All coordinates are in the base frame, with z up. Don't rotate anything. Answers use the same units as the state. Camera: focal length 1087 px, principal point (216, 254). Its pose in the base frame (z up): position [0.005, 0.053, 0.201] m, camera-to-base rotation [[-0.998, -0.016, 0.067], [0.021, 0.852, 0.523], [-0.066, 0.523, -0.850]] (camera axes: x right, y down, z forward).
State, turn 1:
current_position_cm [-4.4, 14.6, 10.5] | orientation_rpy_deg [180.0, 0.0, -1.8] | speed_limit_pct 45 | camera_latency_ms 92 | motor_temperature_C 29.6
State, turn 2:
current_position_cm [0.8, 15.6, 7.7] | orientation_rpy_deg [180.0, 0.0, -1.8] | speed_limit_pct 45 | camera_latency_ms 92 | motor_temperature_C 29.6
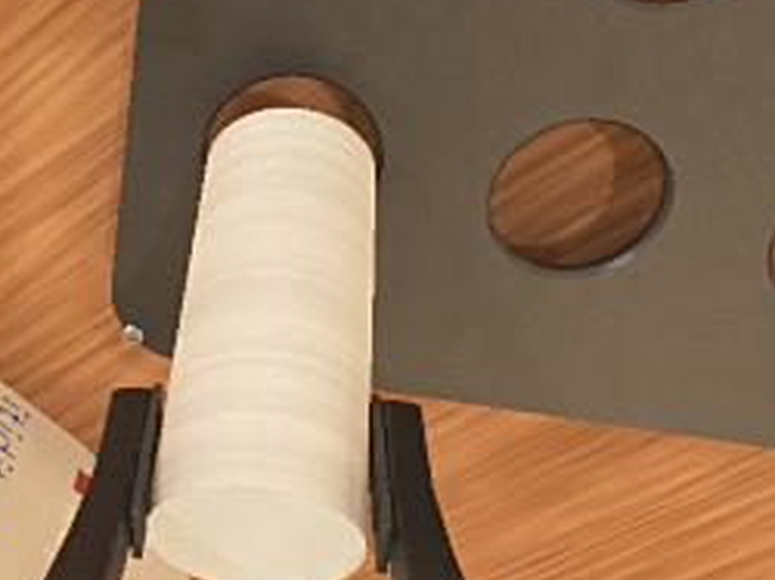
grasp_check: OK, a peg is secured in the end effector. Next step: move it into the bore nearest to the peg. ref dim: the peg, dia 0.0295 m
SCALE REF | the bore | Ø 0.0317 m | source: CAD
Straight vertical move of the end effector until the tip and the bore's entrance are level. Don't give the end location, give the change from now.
[0.0, 0.0, -1.0]
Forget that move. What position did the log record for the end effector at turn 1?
[-4.4, 14.6, 10.5]
